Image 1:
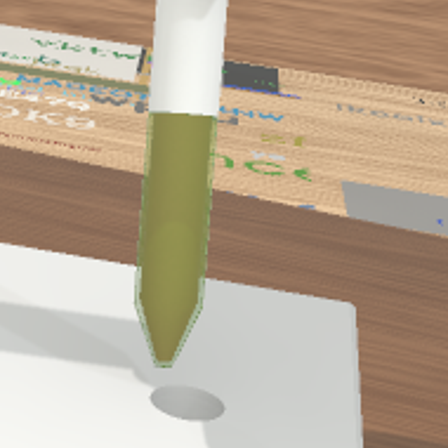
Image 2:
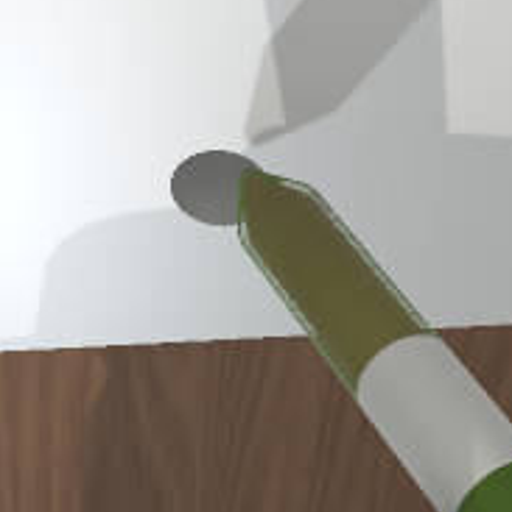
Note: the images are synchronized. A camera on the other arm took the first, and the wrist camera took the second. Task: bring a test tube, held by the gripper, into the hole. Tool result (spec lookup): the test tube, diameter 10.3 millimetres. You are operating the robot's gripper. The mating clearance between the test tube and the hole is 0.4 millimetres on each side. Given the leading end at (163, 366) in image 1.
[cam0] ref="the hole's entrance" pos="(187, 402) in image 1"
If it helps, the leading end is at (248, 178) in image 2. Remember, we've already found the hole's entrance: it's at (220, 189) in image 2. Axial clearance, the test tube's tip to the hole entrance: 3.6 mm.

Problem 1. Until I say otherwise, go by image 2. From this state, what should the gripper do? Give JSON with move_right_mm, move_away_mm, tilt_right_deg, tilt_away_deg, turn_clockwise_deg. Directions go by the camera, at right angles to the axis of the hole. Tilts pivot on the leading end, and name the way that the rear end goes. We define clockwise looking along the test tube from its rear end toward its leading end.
{"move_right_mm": -3.1, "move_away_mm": 4.5, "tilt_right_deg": -20, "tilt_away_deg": 6, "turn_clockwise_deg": 0}
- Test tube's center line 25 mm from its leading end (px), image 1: (176, 199)
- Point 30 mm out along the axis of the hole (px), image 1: (221, 216)
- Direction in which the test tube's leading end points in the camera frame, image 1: [-0.07, 1.00, 0.07]
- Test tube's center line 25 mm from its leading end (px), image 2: (347, 304)
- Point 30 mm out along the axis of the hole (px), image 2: (234, 378)
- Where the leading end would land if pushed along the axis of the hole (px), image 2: (246, 157)
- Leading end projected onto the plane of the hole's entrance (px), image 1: (159, 388)
